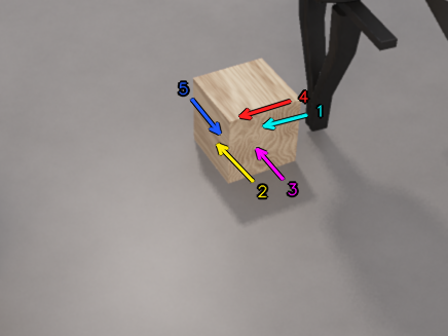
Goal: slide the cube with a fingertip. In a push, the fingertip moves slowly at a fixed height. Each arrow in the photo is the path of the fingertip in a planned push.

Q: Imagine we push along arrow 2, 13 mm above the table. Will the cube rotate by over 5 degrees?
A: Yes.
